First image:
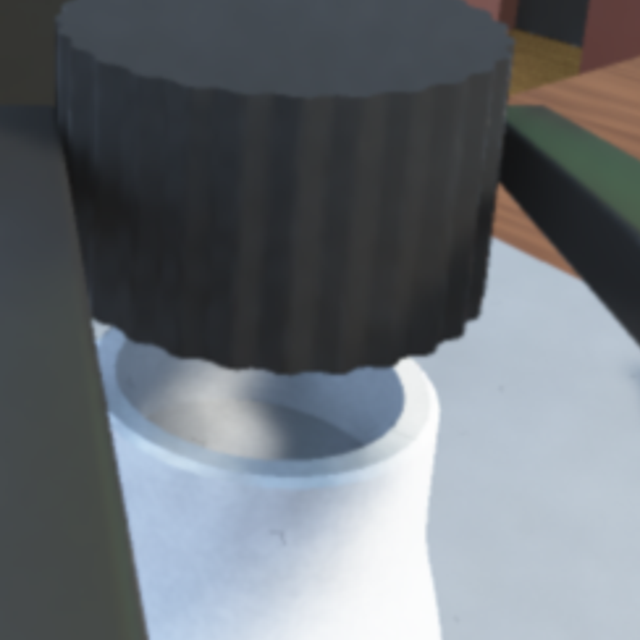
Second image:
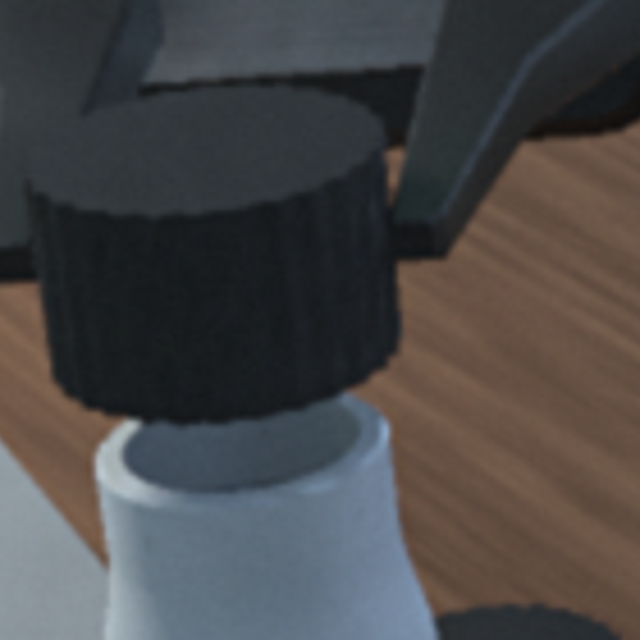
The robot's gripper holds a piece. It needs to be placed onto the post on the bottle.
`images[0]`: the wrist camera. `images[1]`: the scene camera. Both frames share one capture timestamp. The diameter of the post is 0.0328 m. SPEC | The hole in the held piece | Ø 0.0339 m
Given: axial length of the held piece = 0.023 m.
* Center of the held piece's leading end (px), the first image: (263, 263)
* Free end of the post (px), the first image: (257, 375)
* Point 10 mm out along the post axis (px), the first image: (264, 281)
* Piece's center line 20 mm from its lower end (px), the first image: (275, 58)
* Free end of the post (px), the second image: (240, 441)
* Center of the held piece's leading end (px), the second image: (226, 351)
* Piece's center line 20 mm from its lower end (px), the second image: (206, 178)
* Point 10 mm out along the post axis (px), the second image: (229, 357)
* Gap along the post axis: 11.2 mm
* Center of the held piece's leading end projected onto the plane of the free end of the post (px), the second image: (239, 445)
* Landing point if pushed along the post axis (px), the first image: (255, 369)
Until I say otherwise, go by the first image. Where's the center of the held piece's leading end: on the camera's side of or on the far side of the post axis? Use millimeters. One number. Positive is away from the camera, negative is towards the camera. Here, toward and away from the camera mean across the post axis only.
1.1
